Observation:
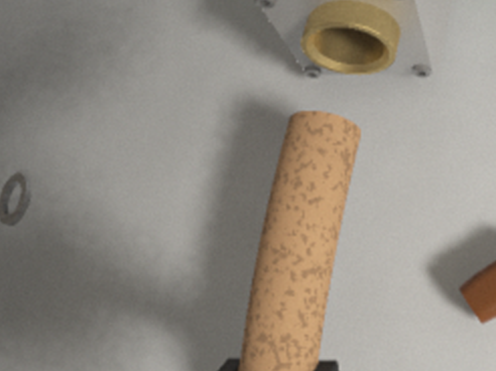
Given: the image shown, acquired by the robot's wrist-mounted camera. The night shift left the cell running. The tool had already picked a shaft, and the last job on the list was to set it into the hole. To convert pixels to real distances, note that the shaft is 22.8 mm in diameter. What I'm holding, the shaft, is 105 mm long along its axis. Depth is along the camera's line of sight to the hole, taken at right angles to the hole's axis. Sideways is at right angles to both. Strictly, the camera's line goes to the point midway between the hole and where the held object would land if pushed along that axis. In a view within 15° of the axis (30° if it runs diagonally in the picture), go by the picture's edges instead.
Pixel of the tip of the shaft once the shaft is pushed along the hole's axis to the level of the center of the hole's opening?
[342, 52]

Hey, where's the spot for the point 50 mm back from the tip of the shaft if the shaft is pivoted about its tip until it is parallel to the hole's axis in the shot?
[297, 289]

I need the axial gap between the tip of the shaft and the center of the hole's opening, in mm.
27 mm

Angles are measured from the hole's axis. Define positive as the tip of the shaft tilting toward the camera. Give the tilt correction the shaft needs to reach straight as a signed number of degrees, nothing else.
-2

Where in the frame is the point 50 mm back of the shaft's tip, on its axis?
[289, 289]

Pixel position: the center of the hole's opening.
[347, 51]

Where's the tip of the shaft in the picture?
[325, 126]
